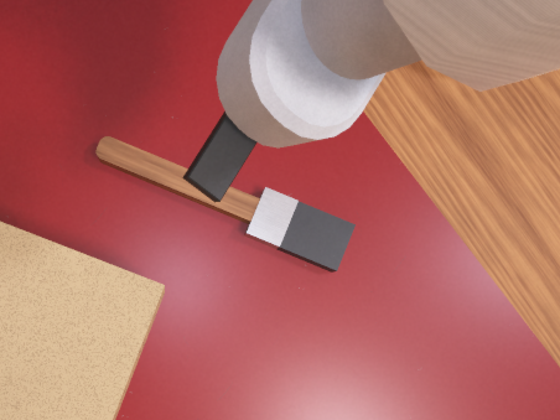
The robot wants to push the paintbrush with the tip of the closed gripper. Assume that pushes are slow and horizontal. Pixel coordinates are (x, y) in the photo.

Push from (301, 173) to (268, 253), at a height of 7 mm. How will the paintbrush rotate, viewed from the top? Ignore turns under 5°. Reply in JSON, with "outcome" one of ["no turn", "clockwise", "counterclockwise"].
{"outcome": "clockwise"}
